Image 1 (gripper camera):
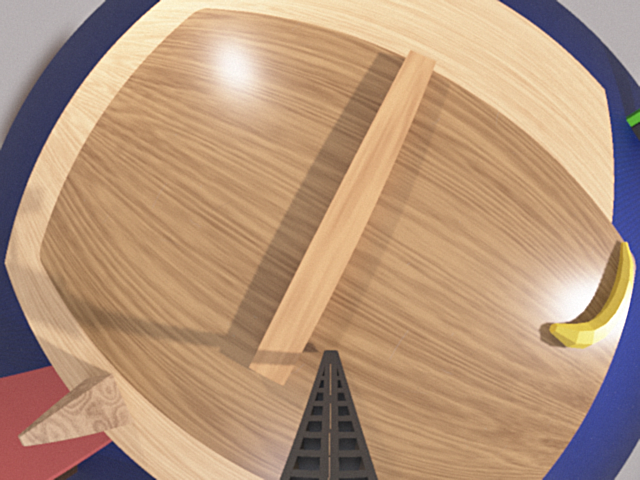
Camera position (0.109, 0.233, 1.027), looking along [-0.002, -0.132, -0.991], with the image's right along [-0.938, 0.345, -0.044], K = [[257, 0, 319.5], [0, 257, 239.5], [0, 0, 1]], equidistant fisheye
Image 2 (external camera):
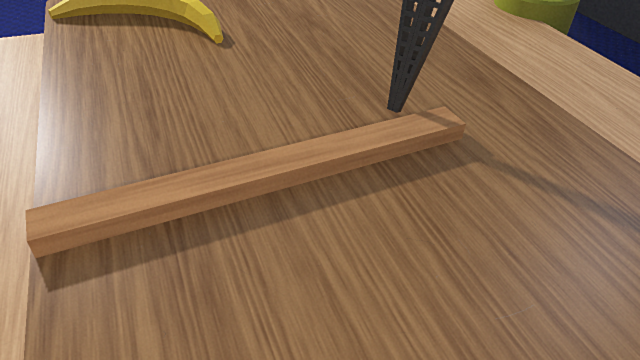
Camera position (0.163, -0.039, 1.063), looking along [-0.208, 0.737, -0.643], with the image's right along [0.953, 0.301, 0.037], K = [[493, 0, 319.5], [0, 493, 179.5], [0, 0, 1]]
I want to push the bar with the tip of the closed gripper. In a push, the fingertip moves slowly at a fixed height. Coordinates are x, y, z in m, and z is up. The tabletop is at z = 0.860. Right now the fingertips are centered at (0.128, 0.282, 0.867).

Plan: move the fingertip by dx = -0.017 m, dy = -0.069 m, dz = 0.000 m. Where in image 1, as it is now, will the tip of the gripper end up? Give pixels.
(318, 243)

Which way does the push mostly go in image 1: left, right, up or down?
up

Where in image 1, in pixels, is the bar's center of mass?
(362, 185)

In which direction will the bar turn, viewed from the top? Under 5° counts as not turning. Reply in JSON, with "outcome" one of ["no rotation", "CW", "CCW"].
{"outcome": "CW"}
